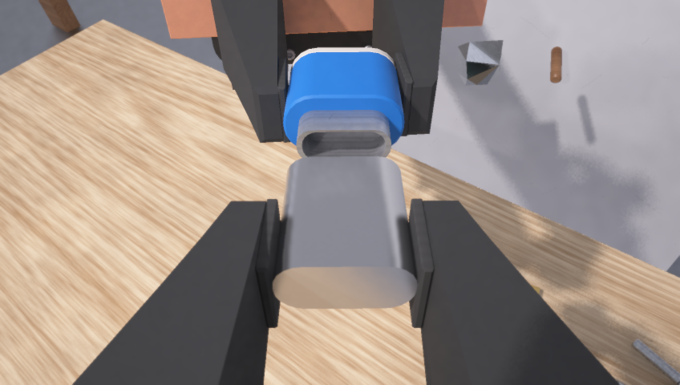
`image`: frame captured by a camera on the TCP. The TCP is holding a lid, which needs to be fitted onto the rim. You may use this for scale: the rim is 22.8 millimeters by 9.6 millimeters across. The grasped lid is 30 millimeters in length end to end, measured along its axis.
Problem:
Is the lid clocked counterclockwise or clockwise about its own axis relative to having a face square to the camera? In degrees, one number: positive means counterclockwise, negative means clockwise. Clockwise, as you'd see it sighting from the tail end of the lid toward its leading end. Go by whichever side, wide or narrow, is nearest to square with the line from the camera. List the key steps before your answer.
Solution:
Across its leading end, its midline runs from (287, 177) to (400, 176)
Square to the camera, that would run from (287, 177) to (400, 176)
So it's rolled about 0°
Answer: 0

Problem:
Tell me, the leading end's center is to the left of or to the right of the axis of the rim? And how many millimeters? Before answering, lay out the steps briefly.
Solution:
Leading end at (343, 177), rim at (343, 146)
Gap along the axis ≈ 11.4 mm
Pushed straight on, it lands at (343, 146)
Its miss has a component of 0.0 px right
Scale that way ≈ 4.17 px/mm
Offset = 0.0 / 4.17 = 0.0 mm
Answer: 0.0 mm

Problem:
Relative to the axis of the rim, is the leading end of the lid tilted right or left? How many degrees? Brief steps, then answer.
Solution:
Leading end at (343, 177)
30 mm back along its center line: (344, 288)
If it were straight, that would be at (343, 288)
The difference has a component of 0.9 px right
At about 5.71 px/mm, that's 0.9 / 5.71 = 0.2 mm
Its tail end leans asin(0.2 / 30) = 0° that way
Answer: 0°

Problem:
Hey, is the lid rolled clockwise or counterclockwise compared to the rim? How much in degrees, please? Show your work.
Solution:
Across its leading end, its midline runs from (287, 177) to (400, 176)
Matched to the rim, that would run from (287, 177) to (400, 176)
So it's rolled about 0°
Answer: 0°

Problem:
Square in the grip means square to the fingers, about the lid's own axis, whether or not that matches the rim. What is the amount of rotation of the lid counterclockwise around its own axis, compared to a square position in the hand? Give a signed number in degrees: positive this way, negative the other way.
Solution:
0

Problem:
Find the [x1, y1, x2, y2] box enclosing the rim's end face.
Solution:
[296, 129, 390, 162]

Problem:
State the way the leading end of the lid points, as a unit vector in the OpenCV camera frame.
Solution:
[0.00, -0.67, 0.74]

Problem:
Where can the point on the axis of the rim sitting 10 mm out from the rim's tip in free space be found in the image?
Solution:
(343, 173)

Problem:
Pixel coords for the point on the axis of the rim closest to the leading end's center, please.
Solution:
(343, 177)
